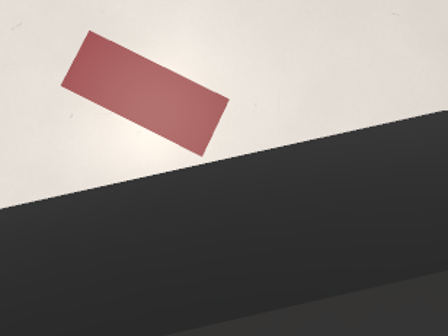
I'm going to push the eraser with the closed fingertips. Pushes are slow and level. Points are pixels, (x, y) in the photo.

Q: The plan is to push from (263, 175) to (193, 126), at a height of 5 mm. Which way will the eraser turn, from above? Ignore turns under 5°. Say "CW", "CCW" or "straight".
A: straight
